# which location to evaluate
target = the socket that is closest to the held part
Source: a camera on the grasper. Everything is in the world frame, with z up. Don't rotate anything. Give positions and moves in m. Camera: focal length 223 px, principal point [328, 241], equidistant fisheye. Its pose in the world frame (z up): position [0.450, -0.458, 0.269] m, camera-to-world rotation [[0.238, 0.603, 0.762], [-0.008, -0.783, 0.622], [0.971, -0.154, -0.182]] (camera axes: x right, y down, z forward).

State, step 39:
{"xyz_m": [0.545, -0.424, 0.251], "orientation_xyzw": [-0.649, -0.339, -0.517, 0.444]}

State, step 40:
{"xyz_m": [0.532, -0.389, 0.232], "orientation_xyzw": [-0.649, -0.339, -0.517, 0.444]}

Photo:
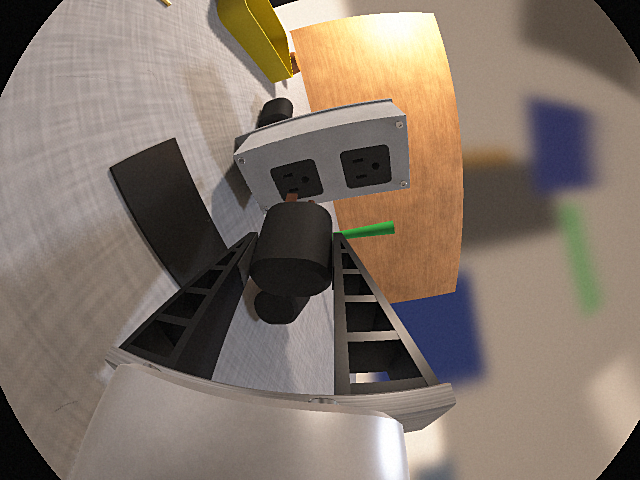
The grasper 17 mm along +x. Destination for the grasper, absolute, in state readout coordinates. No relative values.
[0.549, -0.389, 0.232]
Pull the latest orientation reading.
[-0.649, -0.339, -0.517, 0.444]
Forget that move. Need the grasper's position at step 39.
[0.545, -0.424, 0.251]
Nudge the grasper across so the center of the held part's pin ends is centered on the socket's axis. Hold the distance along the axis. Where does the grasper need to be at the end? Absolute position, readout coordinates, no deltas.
[0.531, -0.389, 0.226]
